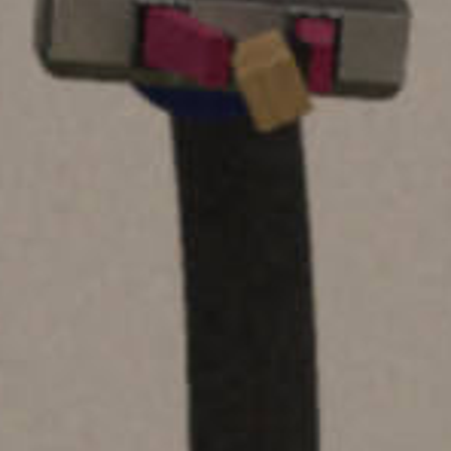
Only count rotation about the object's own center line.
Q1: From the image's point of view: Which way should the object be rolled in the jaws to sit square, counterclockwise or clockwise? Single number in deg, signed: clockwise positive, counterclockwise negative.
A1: 27
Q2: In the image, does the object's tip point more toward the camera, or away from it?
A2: toward
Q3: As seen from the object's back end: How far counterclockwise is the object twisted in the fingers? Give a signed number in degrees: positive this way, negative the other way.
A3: -27
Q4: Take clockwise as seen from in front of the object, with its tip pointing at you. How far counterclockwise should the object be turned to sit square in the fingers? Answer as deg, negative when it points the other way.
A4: -27
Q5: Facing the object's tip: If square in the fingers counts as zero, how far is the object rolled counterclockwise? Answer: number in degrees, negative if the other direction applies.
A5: 27
